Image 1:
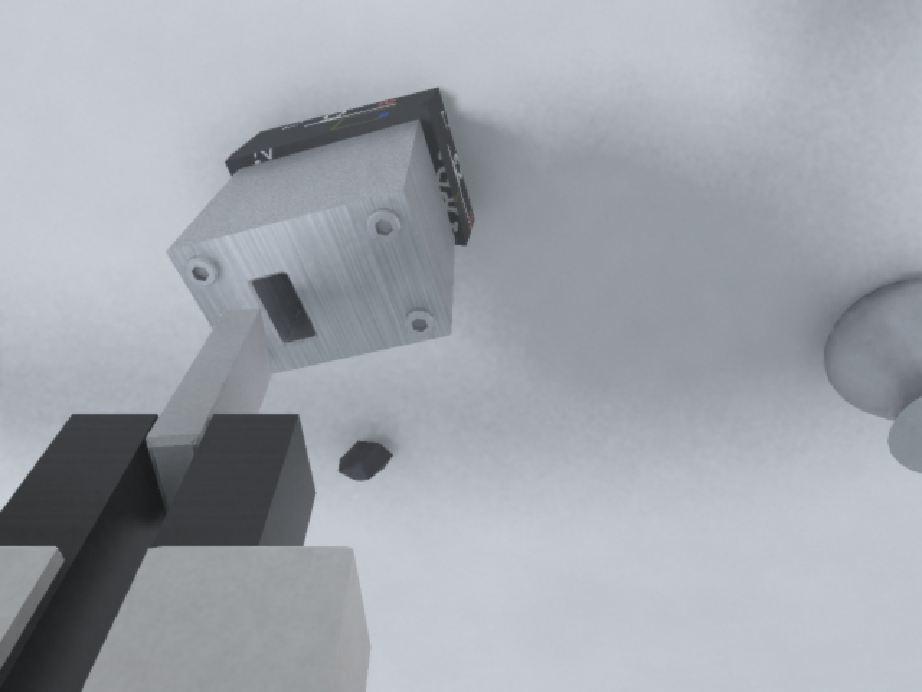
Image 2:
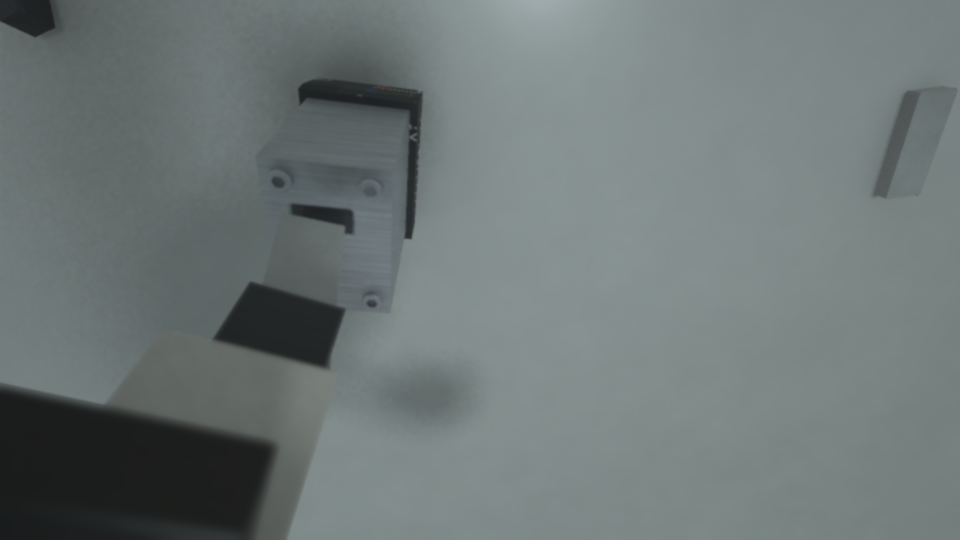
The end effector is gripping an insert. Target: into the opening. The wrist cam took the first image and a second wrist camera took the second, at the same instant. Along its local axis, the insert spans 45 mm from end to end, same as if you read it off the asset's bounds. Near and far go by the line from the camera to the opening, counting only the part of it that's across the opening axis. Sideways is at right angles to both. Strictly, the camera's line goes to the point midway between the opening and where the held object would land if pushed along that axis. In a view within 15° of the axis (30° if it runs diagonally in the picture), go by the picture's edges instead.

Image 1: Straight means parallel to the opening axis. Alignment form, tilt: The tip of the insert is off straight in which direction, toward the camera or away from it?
The tip is off straight by 11.2° away from the camera.
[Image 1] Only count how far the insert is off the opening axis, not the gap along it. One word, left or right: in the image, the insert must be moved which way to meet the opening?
right
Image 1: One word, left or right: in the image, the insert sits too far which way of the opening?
left
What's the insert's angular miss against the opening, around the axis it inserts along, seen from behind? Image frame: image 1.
15.1 degrees clockwise
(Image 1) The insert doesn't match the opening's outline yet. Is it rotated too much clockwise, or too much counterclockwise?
It's rotated too much clockwise.
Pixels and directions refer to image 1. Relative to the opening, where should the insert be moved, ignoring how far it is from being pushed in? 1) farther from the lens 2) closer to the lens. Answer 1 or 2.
2
